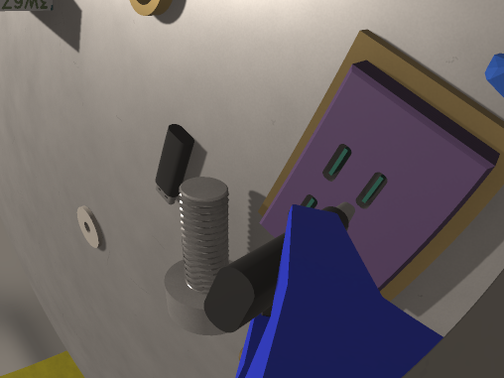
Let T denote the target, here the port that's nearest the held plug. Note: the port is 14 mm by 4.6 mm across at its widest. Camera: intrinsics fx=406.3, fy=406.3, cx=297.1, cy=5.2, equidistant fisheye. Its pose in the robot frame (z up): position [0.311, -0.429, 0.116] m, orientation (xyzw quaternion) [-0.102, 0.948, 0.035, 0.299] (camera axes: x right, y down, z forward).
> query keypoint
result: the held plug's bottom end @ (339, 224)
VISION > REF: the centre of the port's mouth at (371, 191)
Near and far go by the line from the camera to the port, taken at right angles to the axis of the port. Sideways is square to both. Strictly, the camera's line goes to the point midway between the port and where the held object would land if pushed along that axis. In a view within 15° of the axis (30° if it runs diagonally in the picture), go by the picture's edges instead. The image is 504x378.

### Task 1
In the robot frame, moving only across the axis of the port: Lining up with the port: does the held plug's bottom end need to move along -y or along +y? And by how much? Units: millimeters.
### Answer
-y, 0.3 mm
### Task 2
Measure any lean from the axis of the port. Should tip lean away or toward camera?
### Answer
toward
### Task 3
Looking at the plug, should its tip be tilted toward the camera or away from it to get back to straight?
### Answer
toward
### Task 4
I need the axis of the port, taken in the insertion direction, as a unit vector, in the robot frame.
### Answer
[0.00, 0.00, -1.00]
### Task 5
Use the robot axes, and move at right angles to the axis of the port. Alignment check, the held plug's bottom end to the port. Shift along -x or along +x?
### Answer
+x
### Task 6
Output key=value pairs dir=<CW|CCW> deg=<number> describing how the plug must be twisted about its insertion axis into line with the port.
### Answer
dir=CW deg=9
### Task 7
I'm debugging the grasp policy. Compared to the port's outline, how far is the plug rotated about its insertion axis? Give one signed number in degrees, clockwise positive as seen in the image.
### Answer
-9°
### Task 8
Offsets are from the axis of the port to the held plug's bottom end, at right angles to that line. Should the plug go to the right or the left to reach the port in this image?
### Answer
The left
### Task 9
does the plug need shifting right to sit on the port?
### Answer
no
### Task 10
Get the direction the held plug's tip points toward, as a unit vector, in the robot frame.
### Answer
[0.04, 0.15, -0.99]
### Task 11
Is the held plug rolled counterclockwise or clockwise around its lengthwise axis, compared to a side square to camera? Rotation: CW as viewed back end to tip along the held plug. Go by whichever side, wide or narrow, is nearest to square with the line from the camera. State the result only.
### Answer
Counterclockwise
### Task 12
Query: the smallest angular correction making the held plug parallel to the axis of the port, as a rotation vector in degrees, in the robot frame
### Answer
[-9, 2, 0]
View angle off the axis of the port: 35 degrees
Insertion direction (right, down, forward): [0.57, -0.01, 0.82]
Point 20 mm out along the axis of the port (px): (336, 221)
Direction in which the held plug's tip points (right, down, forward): [0.51, 0.13, 0.85]
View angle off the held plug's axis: 33 degrees
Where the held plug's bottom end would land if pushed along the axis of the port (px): (374, 193)
